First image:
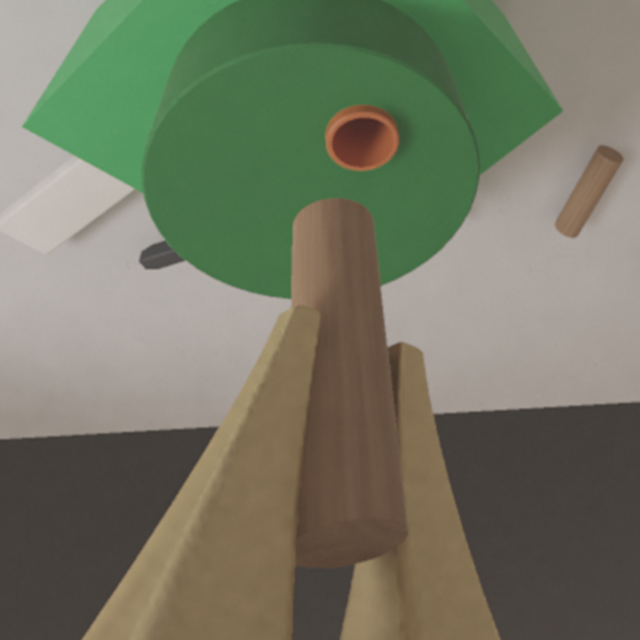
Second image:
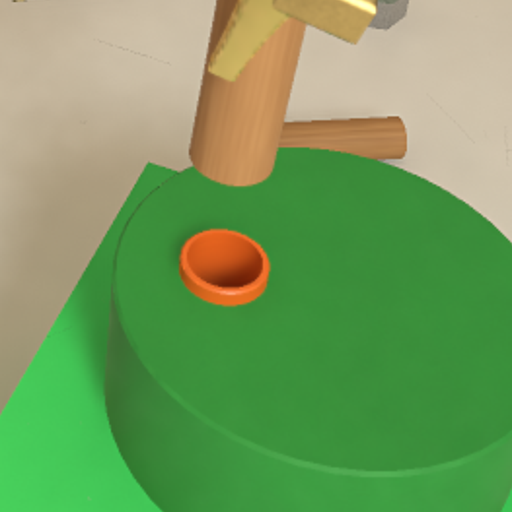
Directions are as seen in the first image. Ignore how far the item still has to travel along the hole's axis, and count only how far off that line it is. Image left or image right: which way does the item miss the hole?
Image left
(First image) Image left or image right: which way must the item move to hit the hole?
Image right
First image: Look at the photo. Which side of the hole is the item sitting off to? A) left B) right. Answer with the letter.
A
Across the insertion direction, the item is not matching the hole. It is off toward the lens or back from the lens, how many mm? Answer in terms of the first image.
Toward the lens, 8.1 mm.
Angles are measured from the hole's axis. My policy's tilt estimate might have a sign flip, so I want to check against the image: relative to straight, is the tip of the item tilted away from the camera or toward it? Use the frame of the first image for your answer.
The tip is tilted toward the camera.
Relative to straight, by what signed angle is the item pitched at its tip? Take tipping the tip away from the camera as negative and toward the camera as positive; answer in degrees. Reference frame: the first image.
+3.1°
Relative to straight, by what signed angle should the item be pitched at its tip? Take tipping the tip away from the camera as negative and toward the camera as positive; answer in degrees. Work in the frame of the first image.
-3.1°
